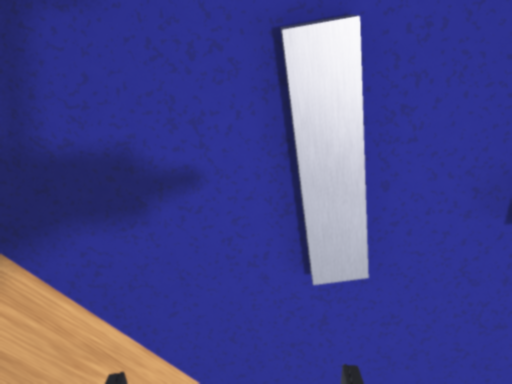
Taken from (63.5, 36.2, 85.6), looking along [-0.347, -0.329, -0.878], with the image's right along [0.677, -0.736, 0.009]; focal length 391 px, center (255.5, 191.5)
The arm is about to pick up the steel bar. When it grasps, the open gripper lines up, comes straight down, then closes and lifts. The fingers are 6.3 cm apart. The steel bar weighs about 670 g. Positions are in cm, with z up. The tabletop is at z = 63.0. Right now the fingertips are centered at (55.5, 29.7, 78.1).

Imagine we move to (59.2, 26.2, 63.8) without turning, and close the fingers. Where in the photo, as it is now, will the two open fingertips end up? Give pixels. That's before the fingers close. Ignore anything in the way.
(274, 165) and (377, 161)

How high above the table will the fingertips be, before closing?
0.8 cm

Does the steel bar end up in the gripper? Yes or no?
Yes
